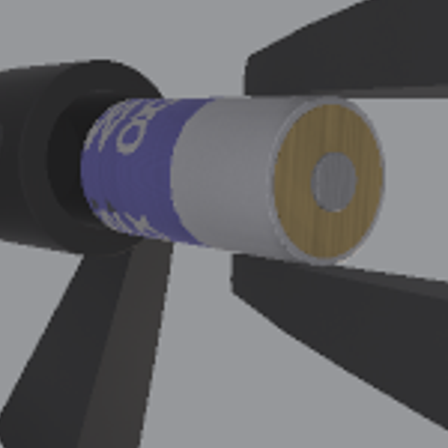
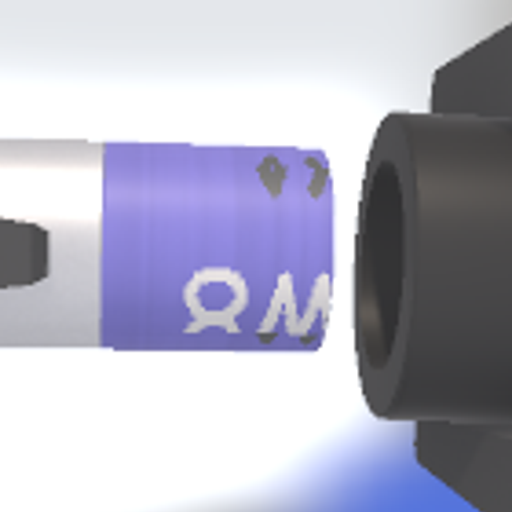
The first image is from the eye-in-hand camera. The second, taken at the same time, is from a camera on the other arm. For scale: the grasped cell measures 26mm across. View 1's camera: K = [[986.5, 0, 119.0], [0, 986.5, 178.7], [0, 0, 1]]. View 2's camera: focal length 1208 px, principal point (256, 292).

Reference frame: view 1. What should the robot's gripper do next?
Move the grasped cell 1.2 mm up in the image and 1.5 mm toward the camera. Then guide it straight in.
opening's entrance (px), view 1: (105, 159)
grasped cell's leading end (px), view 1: (136, 166)
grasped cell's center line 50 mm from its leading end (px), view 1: (330, 181)
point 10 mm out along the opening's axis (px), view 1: (135, 160)
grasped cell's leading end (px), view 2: (318, 250)
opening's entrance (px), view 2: (380, 265)
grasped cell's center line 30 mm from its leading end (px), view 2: (79, 245)
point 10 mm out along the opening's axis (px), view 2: (303, 262)
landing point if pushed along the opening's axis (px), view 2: (382, 253)
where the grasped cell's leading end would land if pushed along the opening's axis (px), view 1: (111, 165)
